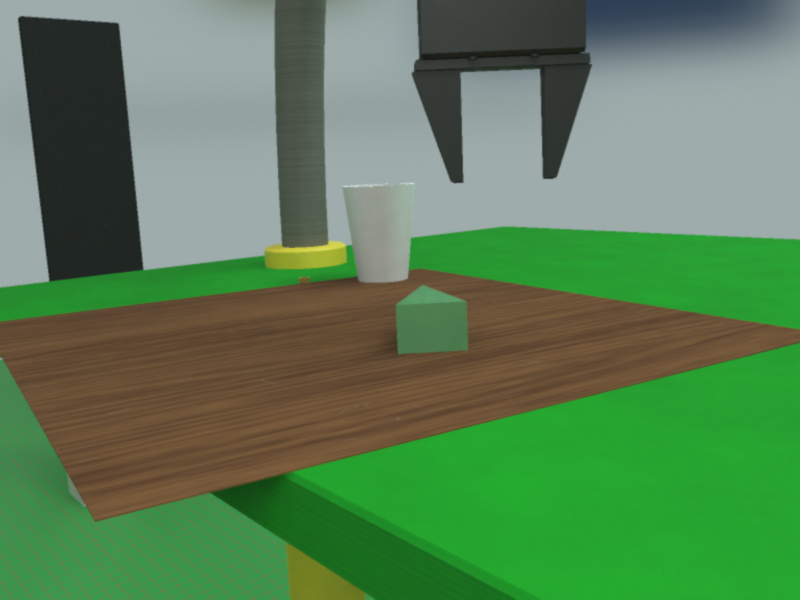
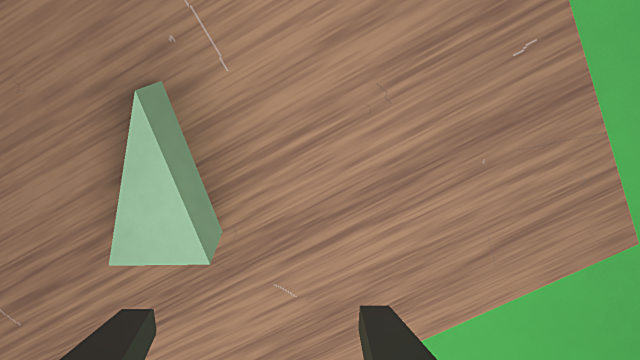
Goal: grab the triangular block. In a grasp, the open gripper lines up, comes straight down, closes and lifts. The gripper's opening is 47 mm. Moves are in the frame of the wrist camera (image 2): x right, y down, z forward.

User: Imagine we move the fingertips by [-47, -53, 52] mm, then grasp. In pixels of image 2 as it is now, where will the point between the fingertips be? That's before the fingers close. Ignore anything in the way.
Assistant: [149, 120]

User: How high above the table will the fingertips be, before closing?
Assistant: 23 mm

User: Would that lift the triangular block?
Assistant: Yes
